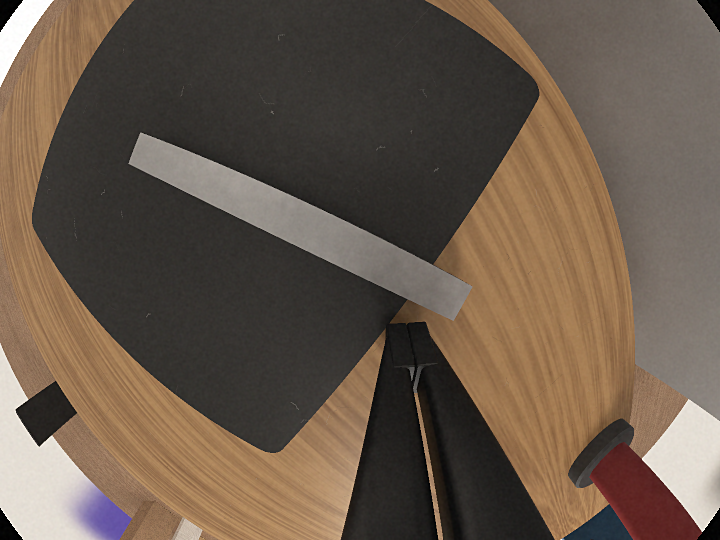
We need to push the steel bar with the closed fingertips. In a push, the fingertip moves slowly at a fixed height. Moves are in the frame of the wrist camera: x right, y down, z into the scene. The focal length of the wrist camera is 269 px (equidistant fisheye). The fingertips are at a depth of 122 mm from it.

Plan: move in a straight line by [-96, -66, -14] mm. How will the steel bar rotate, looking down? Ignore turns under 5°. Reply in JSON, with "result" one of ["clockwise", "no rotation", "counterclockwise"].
{"result": "no rotation"}
